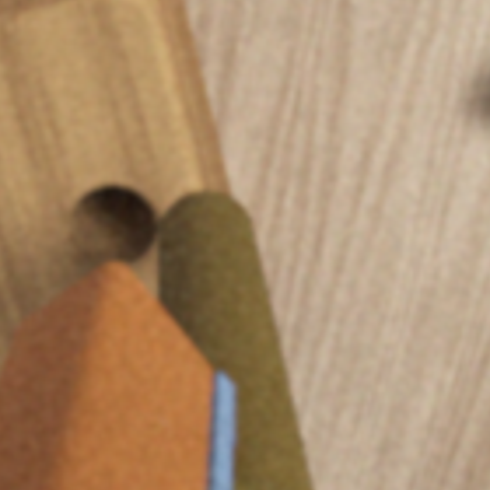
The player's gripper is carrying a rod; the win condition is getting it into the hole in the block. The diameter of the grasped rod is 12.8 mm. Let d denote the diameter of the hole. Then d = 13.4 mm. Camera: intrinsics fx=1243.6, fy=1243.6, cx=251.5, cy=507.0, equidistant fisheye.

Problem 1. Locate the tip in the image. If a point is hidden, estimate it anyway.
(205, 236)
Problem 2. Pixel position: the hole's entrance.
(112, 228)
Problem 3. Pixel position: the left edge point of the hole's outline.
(69, 219)
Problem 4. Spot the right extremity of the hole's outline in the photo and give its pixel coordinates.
(155, 238)
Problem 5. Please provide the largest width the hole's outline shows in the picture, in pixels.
88
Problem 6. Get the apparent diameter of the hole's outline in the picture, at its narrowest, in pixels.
81
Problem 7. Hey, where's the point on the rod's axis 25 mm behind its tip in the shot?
(213, 306)
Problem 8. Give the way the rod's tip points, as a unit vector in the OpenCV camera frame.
[-0.07, -0.51, 0.85]
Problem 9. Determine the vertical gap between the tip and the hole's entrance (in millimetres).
21.4
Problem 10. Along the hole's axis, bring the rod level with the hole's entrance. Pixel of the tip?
(213, 181)
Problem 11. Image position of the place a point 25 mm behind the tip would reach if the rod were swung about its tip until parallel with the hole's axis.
(195, 319)
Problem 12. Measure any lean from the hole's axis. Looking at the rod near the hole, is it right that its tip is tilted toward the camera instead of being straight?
No
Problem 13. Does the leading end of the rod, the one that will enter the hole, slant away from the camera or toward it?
away
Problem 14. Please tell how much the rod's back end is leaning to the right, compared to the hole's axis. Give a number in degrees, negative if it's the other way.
+4
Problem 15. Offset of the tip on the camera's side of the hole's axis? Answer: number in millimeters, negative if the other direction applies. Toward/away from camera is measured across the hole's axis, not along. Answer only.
+10.9
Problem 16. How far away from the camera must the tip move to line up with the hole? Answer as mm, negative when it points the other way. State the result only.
+10.9
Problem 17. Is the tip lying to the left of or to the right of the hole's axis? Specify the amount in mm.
13.0 mm right
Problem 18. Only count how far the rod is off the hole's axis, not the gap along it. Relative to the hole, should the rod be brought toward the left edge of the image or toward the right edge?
It should be brought toward the left edge.
